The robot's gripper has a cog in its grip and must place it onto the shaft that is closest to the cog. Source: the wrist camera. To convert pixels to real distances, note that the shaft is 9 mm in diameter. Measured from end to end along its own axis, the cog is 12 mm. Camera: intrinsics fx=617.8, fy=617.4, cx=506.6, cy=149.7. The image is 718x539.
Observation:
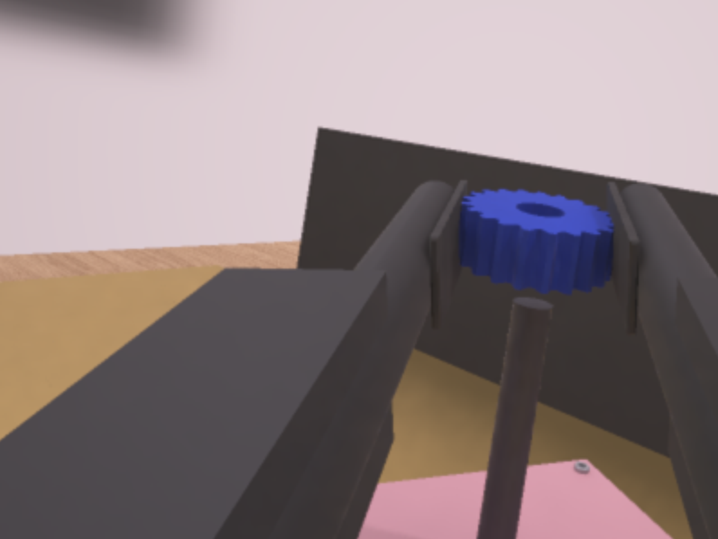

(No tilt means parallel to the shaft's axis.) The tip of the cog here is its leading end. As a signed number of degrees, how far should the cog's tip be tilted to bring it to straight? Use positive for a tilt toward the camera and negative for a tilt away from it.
+9°

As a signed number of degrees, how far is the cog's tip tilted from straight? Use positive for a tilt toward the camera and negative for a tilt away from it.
-9°

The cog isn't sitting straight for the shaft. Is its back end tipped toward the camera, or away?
Toward

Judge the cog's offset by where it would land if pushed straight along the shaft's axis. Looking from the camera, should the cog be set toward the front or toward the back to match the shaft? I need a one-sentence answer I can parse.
It should be set toward the back.

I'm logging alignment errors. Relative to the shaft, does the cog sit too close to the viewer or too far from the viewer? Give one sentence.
It sits too close to the viewer.

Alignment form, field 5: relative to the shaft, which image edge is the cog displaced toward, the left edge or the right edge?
Left edge
